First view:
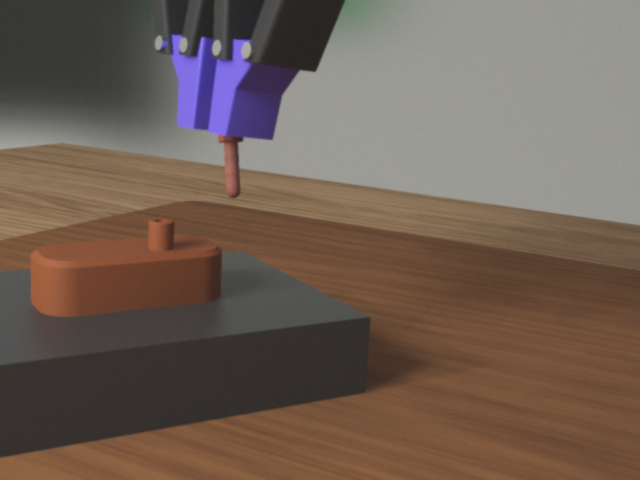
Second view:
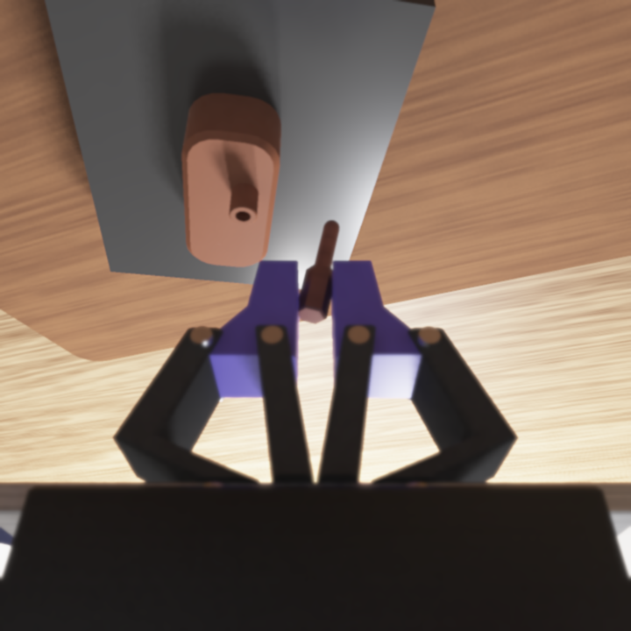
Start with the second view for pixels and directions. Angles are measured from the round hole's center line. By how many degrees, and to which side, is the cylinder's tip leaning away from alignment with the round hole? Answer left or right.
11 degrees, right
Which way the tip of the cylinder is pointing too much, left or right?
It points too much to the right.
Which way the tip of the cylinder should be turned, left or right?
It should be turned to the left.
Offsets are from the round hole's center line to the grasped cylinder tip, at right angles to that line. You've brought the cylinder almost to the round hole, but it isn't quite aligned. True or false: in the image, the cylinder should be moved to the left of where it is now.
True
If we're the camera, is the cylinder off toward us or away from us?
toward us
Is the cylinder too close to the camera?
Yes.
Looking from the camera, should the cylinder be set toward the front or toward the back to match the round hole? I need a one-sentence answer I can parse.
It should be set toward the back.
